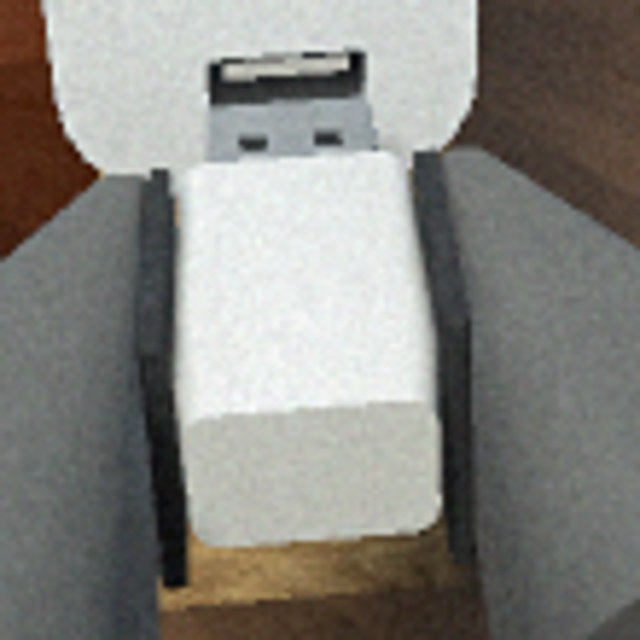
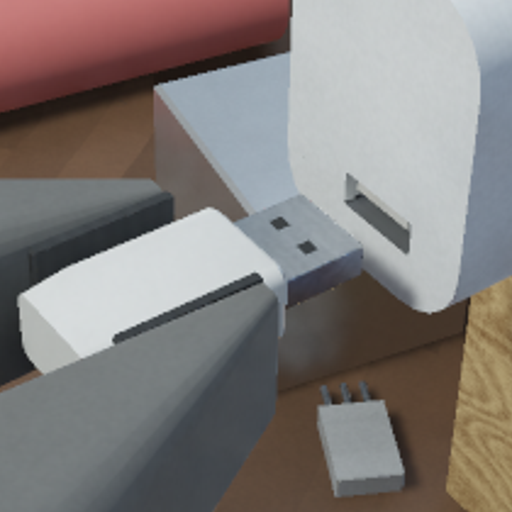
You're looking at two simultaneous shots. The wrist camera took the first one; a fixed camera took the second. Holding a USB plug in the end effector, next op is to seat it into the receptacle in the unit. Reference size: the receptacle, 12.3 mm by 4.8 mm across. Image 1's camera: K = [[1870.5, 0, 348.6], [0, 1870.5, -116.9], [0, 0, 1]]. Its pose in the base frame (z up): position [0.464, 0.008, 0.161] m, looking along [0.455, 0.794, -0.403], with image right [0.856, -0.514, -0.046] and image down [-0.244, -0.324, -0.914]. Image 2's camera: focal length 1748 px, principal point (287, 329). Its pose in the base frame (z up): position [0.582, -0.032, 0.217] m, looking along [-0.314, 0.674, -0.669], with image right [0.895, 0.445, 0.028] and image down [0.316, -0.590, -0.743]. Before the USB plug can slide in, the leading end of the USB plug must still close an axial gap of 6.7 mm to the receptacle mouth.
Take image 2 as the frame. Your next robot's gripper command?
It's lined up and straight, so slide it straight in.
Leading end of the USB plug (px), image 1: (289, 126)
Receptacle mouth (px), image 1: (287, 82)
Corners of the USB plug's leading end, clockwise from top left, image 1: (206, 106), (369, 94), (371, 146), (211, 158)
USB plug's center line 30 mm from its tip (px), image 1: (307, 388)
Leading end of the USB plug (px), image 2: (332, 233)
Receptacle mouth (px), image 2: (377, 213)
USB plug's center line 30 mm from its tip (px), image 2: (112, 331)
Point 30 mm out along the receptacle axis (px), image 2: (164, 308)
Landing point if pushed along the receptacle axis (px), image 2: (376, 213)
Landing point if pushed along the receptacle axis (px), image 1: (286, 82)
